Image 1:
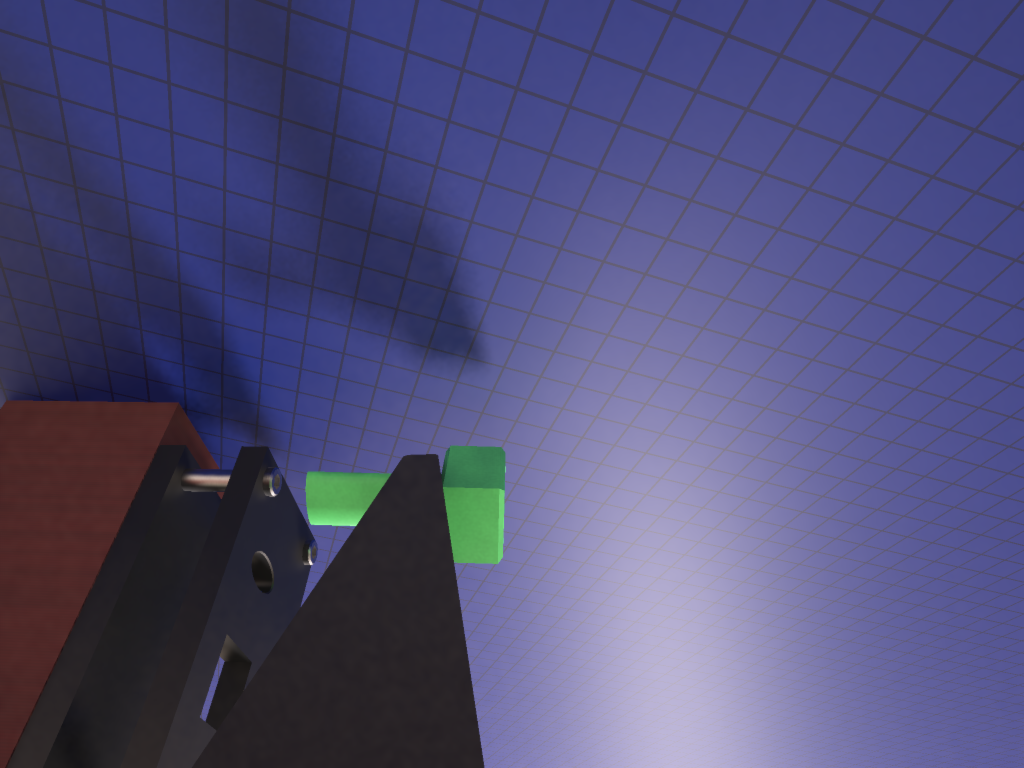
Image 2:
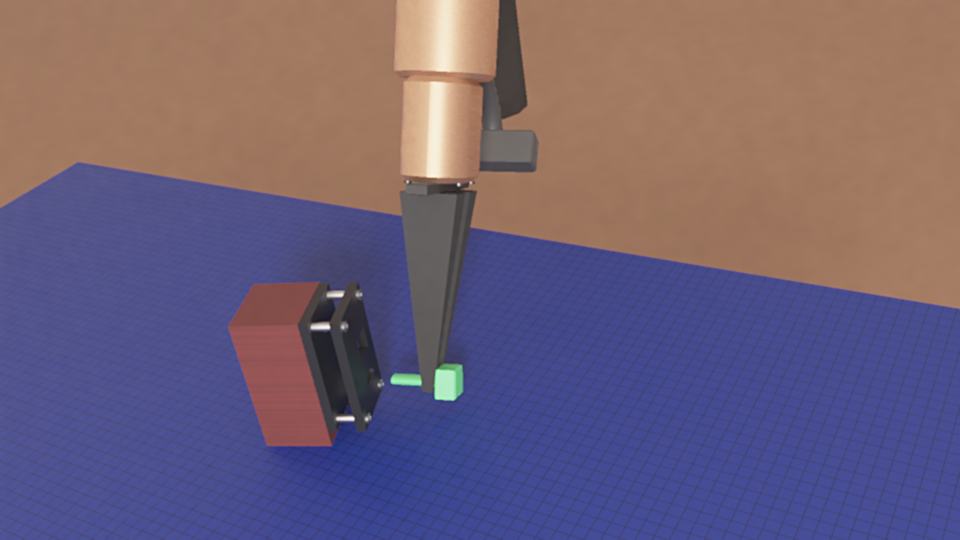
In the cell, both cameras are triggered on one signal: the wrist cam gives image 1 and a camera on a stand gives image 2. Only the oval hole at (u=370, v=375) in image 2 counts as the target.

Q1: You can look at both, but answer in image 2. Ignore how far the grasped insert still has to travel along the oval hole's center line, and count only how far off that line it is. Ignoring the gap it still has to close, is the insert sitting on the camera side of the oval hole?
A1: No

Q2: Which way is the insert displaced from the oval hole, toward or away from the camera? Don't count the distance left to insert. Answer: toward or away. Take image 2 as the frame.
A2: away

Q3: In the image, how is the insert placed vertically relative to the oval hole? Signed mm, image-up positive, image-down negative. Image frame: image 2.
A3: -2.2 mm

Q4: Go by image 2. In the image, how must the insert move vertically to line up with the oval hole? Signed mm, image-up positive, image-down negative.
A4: +2.2 mm

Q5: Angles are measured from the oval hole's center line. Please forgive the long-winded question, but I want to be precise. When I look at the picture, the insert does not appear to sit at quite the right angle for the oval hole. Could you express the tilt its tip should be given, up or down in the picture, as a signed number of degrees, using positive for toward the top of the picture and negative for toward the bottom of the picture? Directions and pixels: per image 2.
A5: -3°

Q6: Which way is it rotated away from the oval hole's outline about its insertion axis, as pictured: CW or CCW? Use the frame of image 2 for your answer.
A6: CW

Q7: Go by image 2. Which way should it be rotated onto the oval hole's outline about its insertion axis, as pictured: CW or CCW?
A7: CCW

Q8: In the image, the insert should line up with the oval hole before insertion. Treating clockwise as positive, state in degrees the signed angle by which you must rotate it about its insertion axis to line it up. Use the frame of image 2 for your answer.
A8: -26°
